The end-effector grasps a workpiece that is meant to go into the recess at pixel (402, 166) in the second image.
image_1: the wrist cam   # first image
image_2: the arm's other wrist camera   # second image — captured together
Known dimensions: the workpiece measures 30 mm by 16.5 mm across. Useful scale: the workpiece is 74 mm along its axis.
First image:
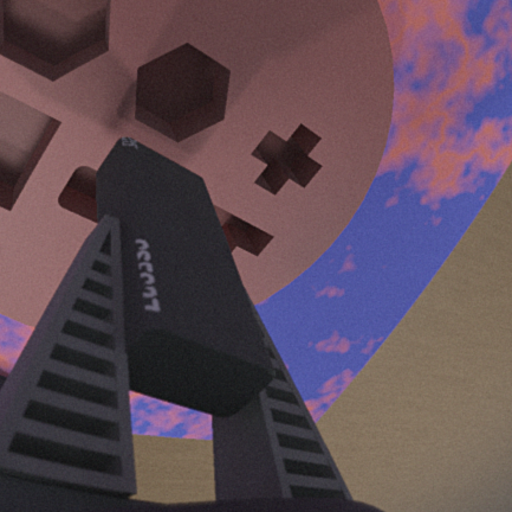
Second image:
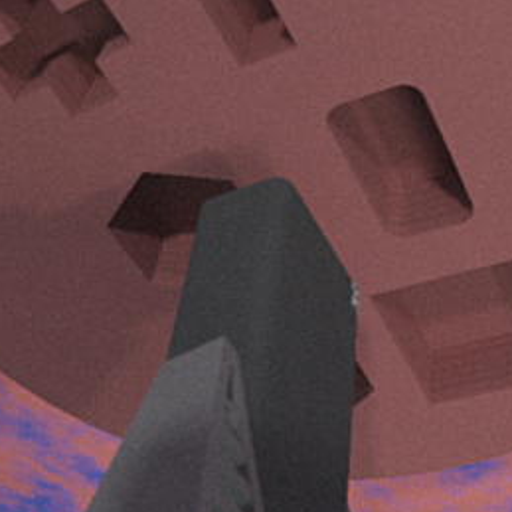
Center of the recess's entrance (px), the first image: (107, 202)
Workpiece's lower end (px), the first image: (150, 178)
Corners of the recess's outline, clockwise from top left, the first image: (79, 162), (160, 202), (132, 239), (53, 204)
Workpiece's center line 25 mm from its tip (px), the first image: (161, 227)
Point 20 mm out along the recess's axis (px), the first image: (112, 237)
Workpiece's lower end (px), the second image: (282, 252)
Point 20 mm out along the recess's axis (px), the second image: (399, 240)
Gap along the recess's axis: 15.8 mm
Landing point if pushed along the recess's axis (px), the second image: (293, 194)
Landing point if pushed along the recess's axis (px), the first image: (143, 155)

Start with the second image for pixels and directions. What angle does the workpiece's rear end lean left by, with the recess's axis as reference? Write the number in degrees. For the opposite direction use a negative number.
-2

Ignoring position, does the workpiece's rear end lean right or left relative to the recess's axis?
Right

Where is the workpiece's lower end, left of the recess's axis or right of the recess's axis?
Left

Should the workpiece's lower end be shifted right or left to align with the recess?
Right

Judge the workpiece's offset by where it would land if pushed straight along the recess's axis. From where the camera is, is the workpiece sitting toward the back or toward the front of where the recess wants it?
back
